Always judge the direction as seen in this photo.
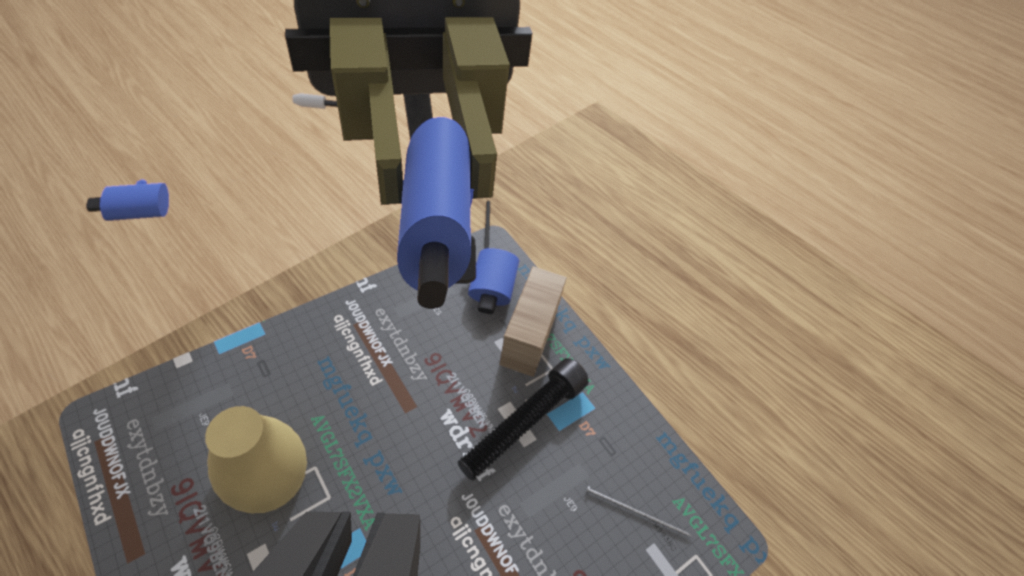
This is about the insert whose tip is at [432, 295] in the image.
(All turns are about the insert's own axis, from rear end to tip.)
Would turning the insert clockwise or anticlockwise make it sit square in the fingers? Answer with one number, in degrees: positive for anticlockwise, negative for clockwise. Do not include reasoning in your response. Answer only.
8
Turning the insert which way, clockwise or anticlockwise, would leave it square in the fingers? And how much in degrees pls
Anticlockwise, 8°
